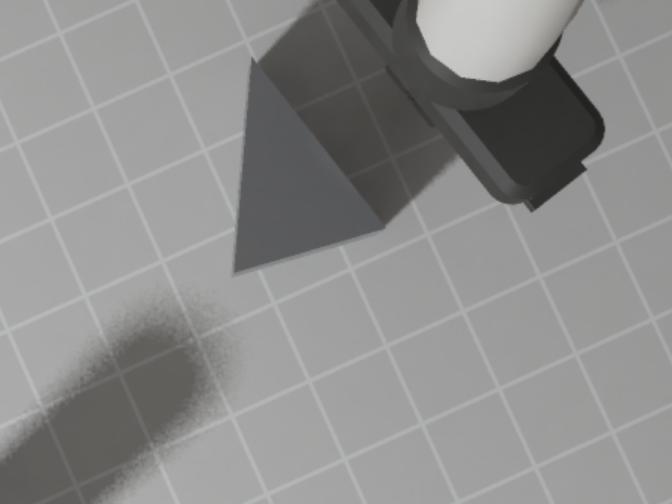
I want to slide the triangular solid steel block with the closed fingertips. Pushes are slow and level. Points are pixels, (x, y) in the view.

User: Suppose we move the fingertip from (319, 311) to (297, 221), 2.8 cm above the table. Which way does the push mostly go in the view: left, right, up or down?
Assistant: up

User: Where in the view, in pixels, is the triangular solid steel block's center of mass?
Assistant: (287, 190)

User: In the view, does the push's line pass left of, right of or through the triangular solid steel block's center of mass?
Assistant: Through it

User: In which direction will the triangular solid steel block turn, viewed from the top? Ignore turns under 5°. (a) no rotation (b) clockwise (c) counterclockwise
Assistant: a
